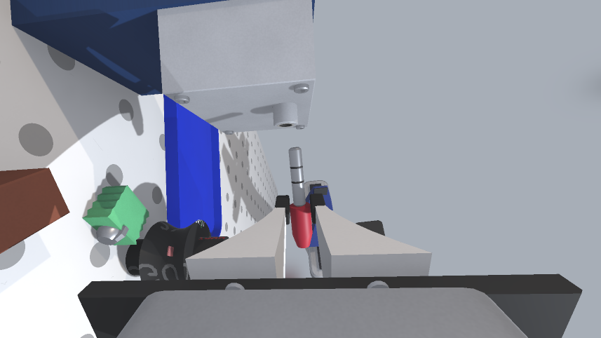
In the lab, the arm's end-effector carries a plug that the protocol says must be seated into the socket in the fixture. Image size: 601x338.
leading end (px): (294, 147)
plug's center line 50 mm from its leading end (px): (302, 239)
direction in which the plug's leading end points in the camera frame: [-0.11, -0.96, -0.26]
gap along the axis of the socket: 12 mm
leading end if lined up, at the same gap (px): (287, 149)
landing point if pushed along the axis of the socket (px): (293, 122)
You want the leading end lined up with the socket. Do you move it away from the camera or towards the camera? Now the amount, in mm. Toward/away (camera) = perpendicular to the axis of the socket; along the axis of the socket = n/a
Can't tell exactly from this view: somewhere between 2 mm towards and 7 mm away. A closer look or another angle would help.
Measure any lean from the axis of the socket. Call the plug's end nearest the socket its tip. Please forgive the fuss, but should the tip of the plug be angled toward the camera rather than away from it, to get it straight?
No
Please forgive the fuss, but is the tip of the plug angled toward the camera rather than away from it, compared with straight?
Yes
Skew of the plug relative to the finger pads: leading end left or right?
left
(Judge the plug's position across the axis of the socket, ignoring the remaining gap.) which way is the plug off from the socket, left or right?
right
